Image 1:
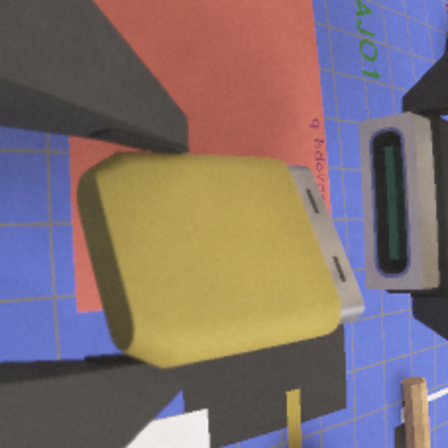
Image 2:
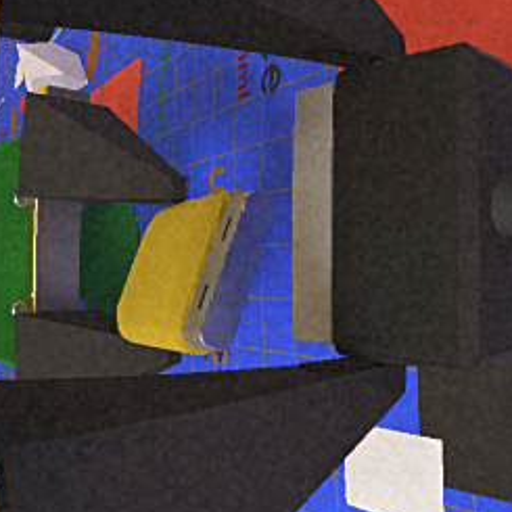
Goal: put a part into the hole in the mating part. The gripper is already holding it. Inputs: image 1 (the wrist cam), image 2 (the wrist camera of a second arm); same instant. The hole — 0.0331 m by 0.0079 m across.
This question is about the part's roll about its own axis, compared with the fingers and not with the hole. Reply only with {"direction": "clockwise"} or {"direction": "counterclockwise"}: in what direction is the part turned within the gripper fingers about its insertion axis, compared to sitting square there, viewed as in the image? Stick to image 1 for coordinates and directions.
{"direction": "counterclockwise"}

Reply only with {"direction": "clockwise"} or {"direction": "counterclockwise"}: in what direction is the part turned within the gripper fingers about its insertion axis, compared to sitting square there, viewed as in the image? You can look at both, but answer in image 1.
{"direction": "counterclockwise"}

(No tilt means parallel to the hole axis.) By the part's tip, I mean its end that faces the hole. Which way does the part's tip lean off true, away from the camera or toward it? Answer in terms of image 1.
Toward

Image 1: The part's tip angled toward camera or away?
toward

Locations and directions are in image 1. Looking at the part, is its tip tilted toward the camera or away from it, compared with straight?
toward

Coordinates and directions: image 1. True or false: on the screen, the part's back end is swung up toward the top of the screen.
False

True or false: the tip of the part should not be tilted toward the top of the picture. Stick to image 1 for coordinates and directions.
True

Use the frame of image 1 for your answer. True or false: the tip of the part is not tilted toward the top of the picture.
False

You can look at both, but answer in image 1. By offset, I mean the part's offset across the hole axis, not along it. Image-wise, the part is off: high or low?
Low

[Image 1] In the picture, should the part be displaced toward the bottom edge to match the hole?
No

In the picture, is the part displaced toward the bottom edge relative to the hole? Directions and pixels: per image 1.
Yes

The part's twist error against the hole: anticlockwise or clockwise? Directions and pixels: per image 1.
The twist error is anticlockwise.

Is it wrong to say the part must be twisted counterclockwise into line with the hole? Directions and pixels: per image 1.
Yes
